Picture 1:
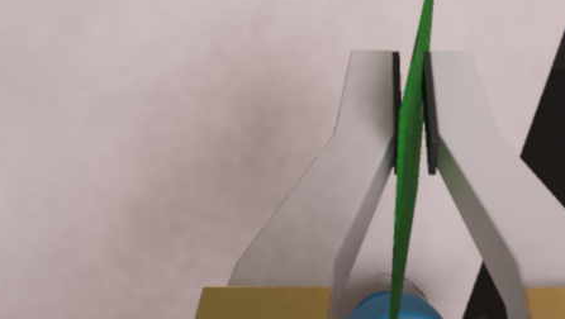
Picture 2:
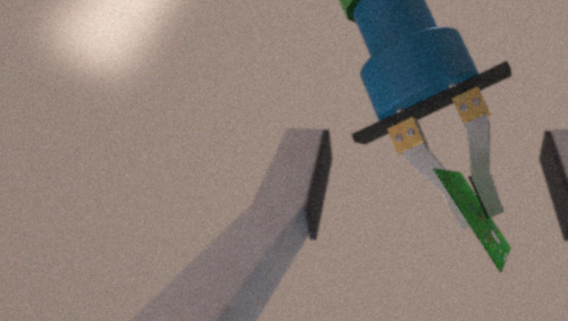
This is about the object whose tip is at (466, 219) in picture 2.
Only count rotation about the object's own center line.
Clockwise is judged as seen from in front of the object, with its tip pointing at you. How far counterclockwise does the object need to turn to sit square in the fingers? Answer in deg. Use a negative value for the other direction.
-10.0
